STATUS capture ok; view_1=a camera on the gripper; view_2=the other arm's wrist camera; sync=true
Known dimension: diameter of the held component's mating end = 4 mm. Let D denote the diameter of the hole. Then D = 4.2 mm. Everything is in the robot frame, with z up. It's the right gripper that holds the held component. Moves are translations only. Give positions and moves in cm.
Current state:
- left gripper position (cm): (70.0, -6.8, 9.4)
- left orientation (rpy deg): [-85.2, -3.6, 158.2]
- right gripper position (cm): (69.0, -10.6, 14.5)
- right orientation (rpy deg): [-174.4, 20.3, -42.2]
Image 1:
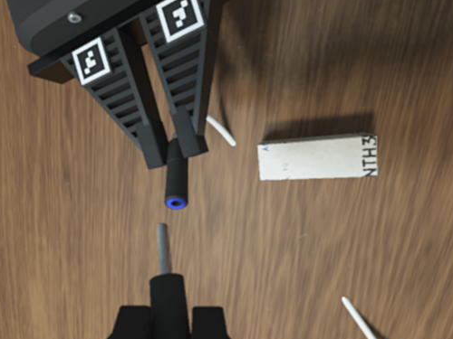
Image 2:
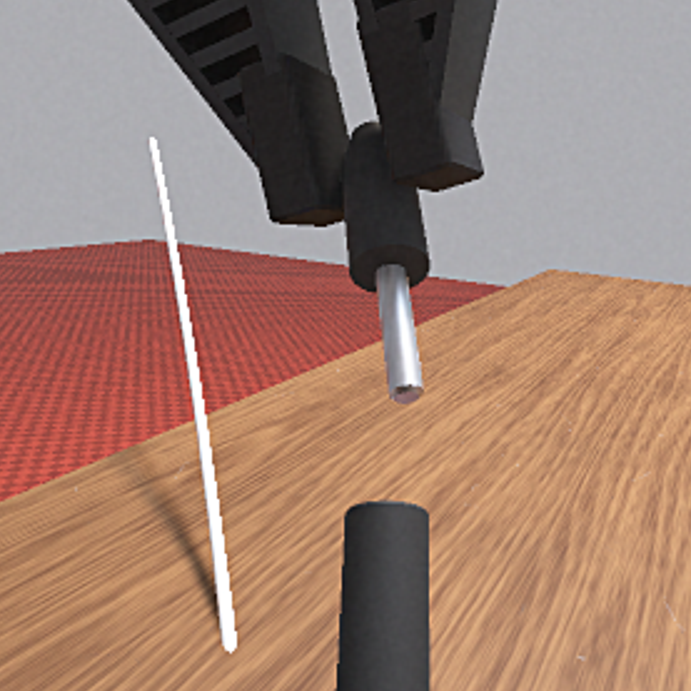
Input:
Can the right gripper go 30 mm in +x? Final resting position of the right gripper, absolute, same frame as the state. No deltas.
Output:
(72.0, -10.6, 14.5)
